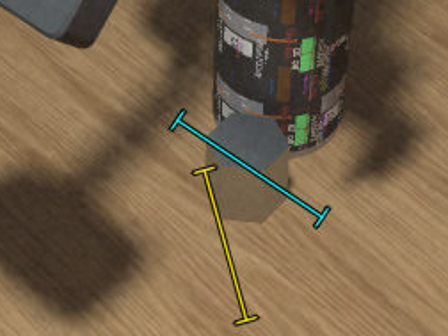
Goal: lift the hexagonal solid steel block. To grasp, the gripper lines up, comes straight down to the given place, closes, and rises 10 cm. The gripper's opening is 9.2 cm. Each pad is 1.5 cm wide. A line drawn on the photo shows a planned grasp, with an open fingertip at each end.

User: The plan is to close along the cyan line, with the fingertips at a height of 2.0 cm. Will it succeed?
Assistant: Yes.
